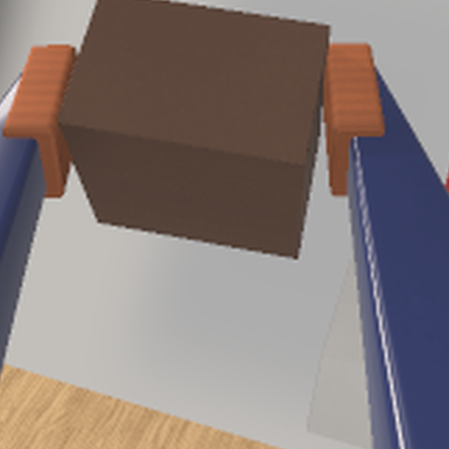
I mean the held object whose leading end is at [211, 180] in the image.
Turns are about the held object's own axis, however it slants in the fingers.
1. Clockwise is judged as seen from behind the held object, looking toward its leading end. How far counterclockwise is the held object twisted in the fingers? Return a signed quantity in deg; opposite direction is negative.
-11

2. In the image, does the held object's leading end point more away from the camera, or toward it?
Away
